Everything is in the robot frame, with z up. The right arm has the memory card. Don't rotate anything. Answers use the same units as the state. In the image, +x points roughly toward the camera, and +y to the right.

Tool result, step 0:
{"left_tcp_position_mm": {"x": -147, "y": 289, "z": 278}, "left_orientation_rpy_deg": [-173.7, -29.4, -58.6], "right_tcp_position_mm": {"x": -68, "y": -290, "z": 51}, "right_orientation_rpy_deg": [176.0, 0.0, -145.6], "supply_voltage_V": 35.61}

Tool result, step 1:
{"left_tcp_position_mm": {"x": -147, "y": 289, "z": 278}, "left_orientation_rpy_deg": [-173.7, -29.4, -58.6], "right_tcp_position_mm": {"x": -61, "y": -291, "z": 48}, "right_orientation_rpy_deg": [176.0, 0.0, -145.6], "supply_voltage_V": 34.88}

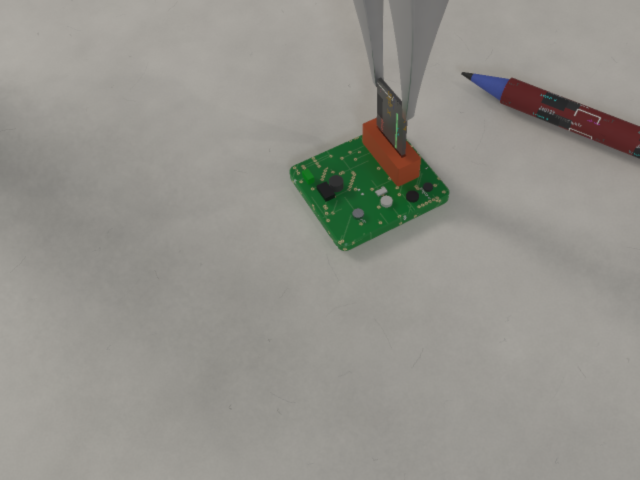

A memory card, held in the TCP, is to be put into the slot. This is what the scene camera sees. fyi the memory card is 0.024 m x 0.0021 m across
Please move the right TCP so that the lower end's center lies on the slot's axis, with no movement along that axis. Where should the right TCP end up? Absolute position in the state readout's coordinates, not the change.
{"x": -61, "y": -291, "z": 48}
